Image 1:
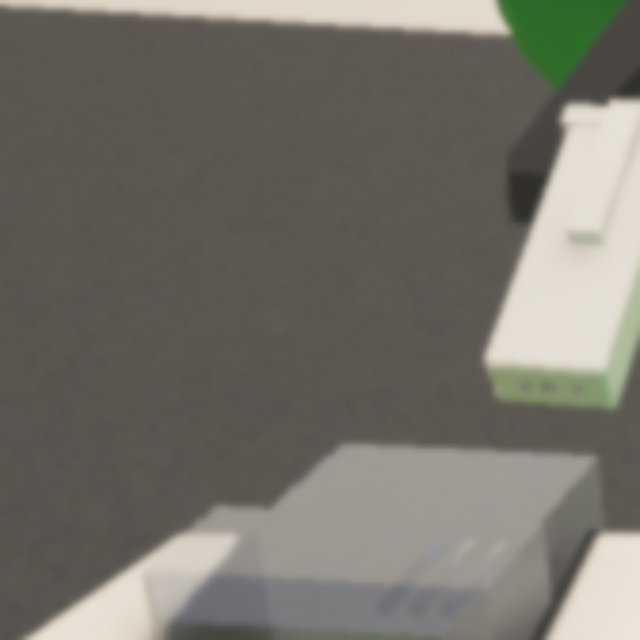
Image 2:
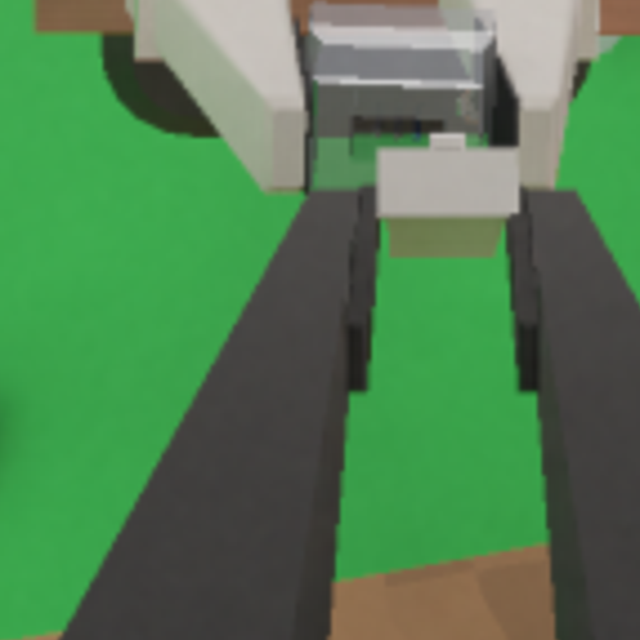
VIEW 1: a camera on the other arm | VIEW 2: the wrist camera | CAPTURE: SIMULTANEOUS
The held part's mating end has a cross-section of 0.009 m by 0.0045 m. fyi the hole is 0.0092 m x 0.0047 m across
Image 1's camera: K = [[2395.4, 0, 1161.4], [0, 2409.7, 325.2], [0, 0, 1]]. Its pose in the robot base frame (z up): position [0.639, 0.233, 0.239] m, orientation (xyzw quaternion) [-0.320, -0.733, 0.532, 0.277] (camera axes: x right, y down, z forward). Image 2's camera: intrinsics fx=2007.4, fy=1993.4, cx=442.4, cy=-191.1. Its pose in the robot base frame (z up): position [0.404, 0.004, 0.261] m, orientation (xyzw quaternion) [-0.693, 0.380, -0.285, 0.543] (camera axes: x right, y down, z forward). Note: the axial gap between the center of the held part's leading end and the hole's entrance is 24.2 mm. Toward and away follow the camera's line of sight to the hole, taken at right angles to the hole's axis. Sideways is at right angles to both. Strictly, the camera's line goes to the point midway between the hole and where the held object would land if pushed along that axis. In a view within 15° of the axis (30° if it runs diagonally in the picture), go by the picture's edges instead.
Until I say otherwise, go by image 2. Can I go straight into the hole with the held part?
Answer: Not yet. Swing the held part's rear end 30° away from the viewer, pivoting on its leading end. Twist it 2° clockwise, as seen from its rear end. Move the held part 4.4 mm to the left. Then push it straight in.
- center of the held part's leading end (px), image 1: (549, 387)
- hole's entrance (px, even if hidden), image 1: (481, 536)
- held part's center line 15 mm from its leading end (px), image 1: (601, 236)
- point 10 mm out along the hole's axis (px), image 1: (538, 473)
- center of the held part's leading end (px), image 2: (441, 231)
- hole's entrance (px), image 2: (396, 140)
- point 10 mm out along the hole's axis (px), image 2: (394, 176)
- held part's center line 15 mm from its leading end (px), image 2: (444, 205)
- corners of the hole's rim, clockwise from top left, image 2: (350, 116), (444, 119), (442, 165), (349, 161)
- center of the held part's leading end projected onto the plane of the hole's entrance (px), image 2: (441, 137)
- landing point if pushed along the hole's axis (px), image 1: (415, 525)
